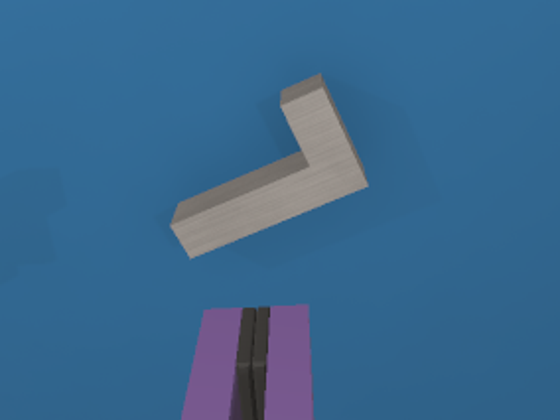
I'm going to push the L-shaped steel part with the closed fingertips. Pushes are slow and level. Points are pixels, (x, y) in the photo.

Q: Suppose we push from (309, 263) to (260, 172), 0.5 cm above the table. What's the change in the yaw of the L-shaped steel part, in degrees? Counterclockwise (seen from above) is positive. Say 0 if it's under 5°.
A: -26
